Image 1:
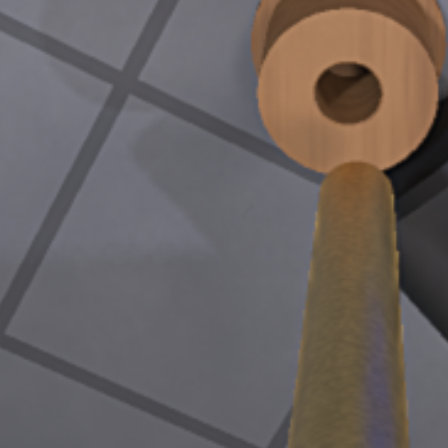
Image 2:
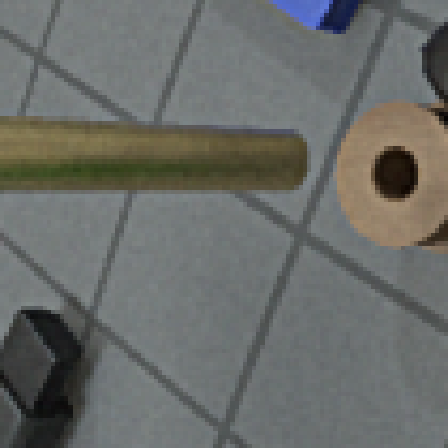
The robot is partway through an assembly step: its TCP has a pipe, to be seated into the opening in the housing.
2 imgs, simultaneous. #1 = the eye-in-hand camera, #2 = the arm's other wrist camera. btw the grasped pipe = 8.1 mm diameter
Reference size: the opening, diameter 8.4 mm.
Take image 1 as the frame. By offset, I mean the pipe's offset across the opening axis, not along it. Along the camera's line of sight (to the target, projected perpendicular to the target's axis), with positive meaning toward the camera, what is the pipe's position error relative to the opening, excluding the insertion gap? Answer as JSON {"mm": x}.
{"mm": -1}

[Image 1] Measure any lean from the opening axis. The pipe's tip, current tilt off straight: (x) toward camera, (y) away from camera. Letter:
y

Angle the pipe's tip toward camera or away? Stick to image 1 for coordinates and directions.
toward
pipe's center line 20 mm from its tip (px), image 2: [164, 157]
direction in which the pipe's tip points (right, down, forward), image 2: [0.64, -0.01, 0.77]

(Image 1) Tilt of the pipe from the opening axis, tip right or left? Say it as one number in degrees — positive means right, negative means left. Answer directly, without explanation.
0
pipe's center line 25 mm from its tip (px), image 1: [354, 266]
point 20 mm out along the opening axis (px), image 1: [346, 160]
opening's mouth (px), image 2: [395, 174]
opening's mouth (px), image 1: [347, 94]
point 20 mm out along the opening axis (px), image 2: [320, 170]
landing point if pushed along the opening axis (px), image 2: [399, 167]
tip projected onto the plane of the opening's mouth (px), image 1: [356, 100]
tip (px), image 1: [356, 197]
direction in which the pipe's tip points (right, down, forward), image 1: [-0.01, -0.17, 0.99]
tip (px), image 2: [289, 160]
